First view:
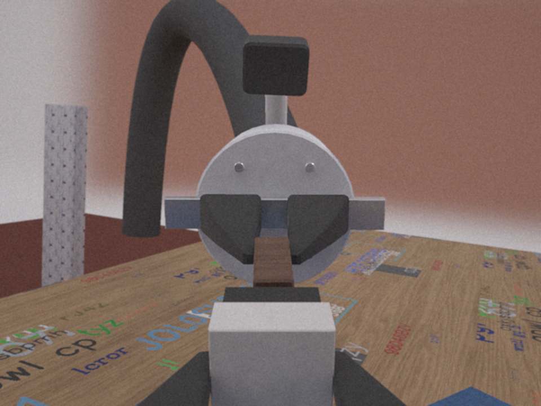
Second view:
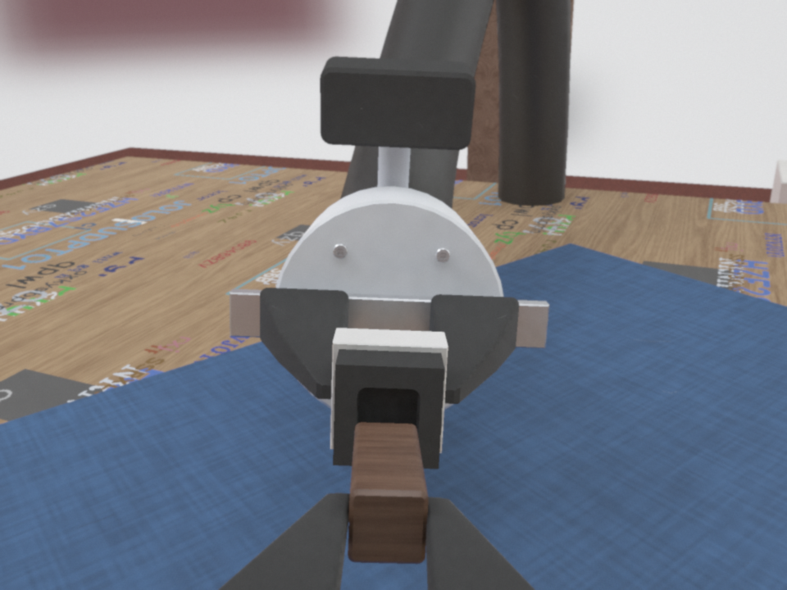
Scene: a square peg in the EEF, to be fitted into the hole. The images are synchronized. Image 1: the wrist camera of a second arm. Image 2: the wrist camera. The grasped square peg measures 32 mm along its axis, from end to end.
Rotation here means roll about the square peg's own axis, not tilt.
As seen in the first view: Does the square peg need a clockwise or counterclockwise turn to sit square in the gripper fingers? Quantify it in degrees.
0 degrees
